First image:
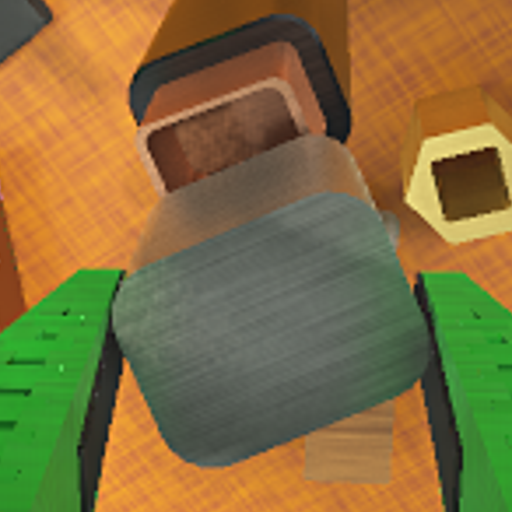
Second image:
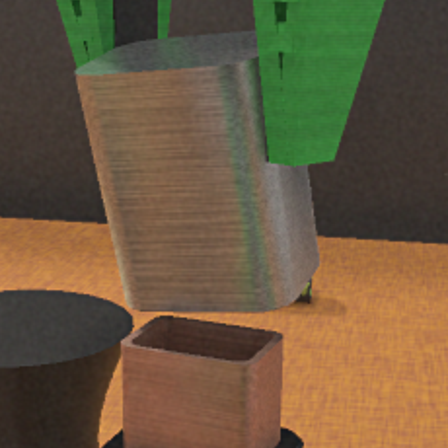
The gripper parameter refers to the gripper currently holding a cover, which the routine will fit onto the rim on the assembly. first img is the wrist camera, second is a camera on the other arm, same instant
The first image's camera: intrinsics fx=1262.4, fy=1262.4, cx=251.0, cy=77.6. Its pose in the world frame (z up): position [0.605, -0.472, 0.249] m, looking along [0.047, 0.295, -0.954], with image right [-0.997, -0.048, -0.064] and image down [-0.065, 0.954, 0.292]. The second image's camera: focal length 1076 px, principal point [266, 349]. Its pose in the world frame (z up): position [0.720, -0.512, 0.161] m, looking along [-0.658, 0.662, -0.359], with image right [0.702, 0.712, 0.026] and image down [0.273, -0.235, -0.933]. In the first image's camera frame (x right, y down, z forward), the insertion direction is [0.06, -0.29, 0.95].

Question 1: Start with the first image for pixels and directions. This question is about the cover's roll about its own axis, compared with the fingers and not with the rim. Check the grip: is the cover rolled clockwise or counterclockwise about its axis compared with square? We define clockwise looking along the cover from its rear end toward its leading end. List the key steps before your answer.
Across its leading end, its midline runs from [165, 286] to [371, 199]
Square in the fingers, that would run from [156, 242] to [380, 243]
So it's rolled about 24° counterclockwise
Final answer: counterclockwise
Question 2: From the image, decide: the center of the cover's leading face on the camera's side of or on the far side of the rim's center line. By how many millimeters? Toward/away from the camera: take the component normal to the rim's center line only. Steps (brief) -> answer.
The first image: leading end at [268, 243], rim at [229, 154]
The second image: leading end at [224, 283], rim at [203, 338]
Let g be the gap along the axis, d the offset away from the first image's camera, and s the offset to the right in the first image
s ≈ 6.3 mm
In the first image it looks 9.0 mm out along the axis: 0.36 g + 0.93 d - 0.05 s = 9.0
In the second image it looks 8.2 mm out along the axis: 0.94 g + 0.2 d + 0.29 s = 8.2
Solving: g = 5.1 mm, d = 8.1 mm
Final answer: far side, 8.1 mm
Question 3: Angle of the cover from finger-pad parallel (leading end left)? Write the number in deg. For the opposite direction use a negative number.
1
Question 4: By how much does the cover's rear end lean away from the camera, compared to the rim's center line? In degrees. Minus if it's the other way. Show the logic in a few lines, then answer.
Leading end at [268, 243]
30 mm back along its center line: [271, 319]
If it were straight, that would be at [252, 375]
The difference has a component of 55.3 px towards the camera
At about 9.51 px/mm, that's 55.3 / 9.51 = 5.8 mm
Its rear end leans asin(5.8 / 30) = 11° that way, so its leading end points away from the camera
Final answer: -11
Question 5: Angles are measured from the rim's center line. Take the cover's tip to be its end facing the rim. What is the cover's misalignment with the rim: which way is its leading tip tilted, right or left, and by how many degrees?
Left, 2 degrees
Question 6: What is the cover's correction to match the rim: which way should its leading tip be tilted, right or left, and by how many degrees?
Right, 2 degrees
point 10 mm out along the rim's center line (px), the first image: [221, 186]
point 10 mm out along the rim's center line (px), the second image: [203, 269]
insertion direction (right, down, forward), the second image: [-0.03, 0.93, 0.36]
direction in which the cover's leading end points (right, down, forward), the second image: [0.14, 0.88, 0.45]
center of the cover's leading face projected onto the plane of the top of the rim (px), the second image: [223, 315]
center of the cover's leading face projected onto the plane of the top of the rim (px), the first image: [270, 225]
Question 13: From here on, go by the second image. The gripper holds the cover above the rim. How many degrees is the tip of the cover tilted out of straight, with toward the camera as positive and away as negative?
-5°
